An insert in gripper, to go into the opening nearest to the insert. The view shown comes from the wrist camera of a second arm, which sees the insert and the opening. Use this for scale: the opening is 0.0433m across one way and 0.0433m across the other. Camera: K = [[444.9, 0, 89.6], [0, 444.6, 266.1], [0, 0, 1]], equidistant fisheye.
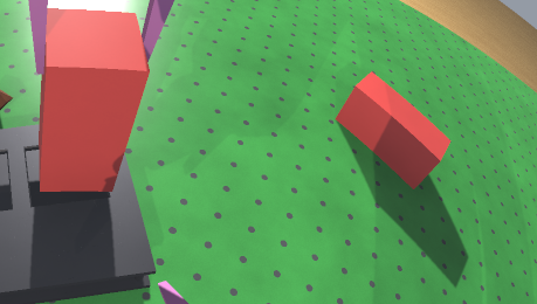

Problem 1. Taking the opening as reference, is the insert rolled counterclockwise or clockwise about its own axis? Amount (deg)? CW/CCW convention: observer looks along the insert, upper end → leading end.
5° clockwise

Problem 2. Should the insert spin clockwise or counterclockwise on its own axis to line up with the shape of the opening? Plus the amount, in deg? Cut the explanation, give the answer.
5° counterclockwise

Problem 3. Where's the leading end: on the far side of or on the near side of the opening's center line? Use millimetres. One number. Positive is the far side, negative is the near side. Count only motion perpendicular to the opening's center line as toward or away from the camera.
-1.1

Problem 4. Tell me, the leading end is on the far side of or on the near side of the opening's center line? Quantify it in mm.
1.1 mm to the near side

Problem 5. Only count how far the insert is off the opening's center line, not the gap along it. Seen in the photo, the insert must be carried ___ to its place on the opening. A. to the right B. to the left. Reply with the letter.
B

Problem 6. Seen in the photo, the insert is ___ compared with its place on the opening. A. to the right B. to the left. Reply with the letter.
A

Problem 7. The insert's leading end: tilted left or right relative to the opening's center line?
Left

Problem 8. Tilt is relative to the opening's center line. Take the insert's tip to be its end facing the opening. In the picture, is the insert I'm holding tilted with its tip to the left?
Yes

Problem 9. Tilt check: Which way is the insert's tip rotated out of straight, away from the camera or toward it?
The tip is rotated 3° away from the camera.

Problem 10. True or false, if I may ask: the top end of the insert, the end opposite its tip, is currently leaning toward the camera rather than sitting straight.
True
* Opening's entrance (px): (65, 170)
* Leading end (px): (74, 161)
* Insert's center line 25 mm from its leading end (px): (78, 133)
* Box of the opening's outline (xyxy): [25, 139, 109, 206]
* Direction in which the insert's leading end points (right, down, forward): [-0.12, 0.38, 0.92]
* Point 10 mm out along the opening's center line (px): (65, 159)
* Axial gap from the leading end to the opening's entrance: 9.7 mm
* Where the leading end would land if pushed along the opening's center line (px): (74, 172)
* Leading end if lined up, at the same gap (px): (65, 160)
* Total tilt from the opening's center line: 6°
